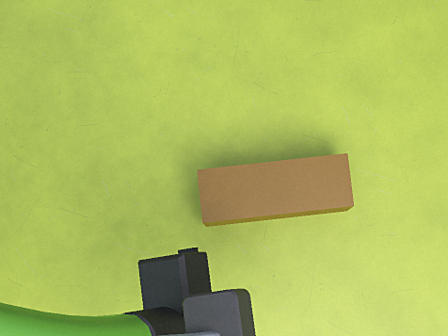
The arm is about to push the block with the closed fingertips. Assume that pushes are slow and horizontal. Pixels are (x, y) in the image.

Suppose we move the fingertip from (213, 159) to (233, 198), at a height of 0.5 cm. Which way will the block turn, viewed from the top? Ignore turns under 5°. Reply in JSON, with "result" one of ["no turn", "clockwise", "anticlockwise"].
{"result": "anticlockwise"}

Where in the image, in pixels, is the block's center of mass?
(274, 191)
